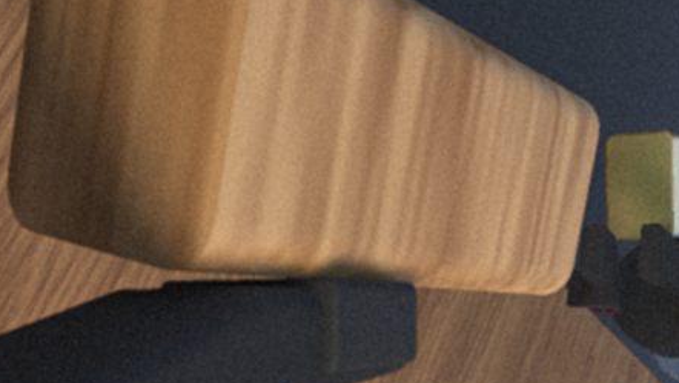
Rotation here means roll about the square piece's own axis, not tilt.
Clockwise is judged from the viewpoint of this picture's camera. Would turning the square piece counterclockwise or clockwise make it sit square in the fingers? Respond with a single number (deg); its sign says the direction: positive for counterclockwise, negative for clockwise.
+12
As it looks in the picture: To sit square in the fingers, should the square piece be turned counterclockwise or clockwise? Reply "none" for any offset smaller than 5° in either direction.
counterclockwise
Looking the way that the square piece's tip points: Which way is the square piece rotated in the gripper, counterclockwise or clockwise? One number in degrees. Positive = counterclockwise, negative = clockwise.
-12
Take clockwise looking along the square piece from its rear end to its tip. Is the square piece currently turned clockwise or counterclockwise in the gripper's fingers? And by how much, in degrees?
12° clockwise
